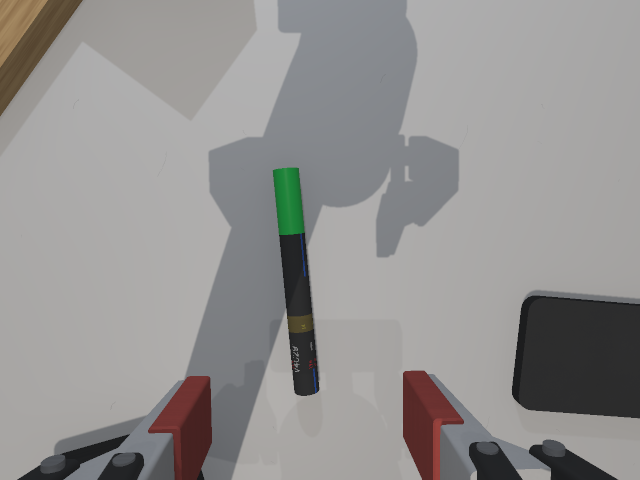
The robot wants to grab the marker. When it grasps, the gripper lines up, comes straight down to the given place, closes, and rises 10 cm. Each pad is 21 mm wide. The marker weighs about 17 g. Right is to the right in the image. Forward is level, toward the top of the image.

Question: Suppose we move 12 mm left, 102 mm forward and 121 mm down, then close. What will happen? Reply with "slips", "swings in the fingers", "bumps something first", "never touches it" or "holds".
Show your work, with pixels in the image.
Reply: Open fingertips: [234, 158] and [340, 157]
Their height above the table: 7 mm
Way in: clear.
The fingers overlap it by 9 mm from their tips.
Width at the pads: 16 mm
Once gripped, the pads press on it head-on.
Weight: about 17 g
Center of mass: [296, 281], 69 mm horizontally from the middle of where it's gripped
The pads can hold that.
Answer: holds

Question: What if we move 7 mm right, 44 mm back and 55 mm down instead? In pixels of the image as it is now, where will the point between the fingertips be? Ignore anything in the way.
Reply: [321, 445]

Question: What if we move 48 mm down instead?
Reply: [307, 360]

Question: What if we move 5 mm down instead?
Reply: [307, 400]

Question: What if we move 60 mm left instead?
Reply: [133, 410]

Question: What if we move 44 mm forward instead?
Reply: [307, 280]

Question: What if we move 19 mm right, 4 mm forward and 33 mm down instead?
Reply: [353, 363]

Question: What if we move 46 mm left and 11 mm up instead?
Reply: [160, 425]

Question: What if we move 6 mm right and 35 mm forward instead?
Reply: [324, 307]
